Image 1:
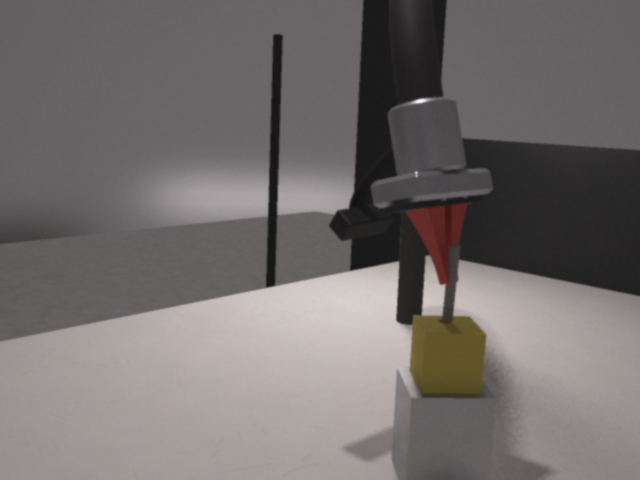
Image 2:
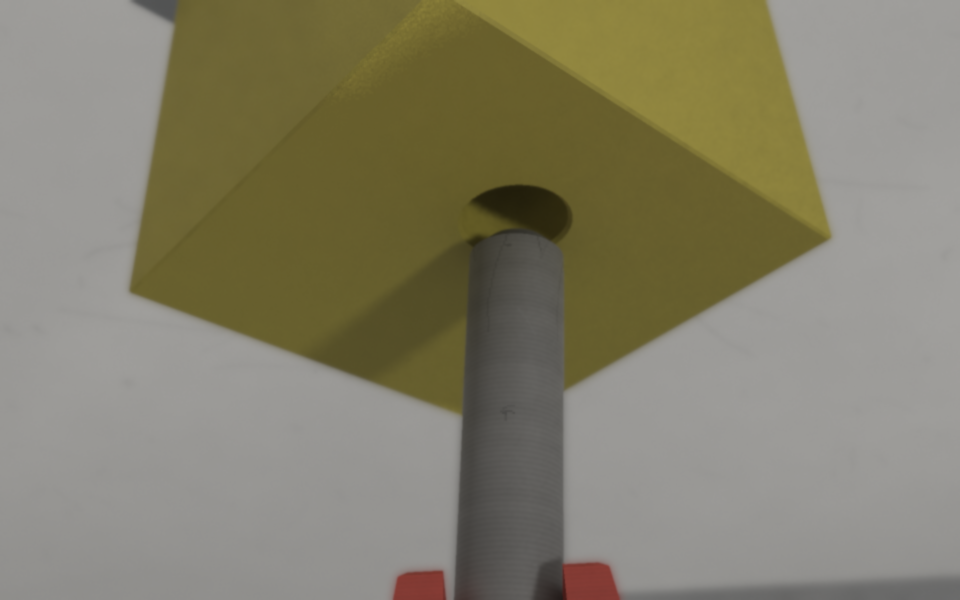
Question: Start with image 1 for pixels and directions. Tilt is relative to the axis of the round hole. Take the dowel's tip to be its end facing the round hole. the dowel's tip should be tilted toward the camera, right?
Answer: yes
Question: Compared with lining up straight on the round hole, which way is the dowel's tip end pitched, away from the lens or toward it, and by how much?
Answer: Away from the lens, 6°
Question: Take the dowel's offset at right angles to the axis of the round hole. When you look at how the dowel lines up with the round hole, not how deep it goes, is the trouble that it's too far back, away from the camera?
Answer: No
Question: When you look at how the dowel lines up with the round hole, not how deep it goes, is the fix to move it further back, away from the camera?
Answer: Yes
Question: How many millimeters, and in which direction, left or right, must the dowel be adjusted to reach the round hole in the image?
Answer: 2.8 mm, left
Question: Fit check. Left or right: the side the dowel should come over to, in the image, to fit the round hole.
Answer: Left
